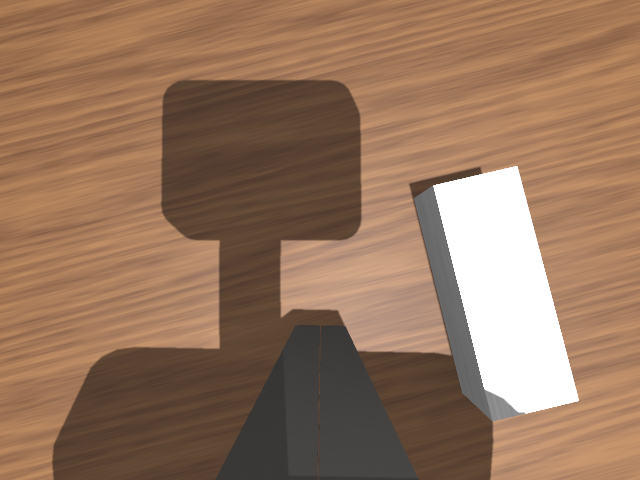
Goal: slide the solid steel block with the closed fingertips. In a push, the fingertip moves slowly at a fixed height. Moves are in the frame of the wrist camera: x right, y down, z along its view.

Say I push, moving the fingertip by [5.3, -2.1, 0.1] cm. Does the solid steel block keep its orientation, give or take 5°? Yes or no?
No

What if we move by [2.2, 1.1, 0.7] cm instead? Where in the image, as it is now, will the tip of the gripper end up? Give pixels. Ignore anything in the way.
[399, 365]

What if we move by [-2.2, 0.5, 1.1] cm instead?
[244, 340]

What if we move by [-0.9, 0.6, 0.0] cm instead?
[285, 355]

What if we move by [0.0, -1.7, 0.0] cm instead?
[320, 262]

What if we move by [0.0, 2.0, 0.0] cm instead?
[320, 406]
